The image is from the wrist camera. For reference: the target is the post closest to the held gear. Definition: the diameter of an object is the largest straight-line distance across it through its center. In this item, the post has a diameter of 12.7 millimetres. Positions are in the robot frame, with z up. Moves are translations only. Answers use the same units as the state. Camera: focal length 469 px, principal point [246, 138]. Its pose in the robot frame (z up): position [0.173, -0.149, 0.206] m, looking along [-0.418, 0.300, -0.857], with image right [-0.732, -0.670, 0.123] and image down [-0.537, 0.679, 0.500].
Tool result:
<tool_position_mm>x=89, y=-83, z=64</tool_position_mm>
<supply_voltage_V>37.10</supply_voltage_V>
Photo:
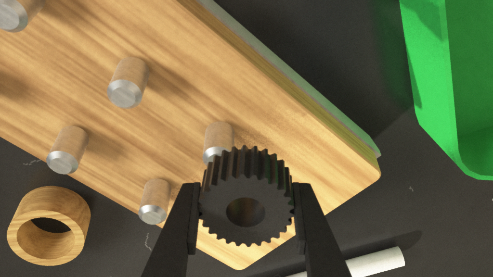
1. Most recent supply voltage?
37.10 V

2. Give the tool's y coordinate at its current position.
-83 mm

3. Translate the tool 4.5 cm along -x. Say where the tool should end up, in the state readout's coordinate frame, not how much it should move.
x=44, y=-83, z=64
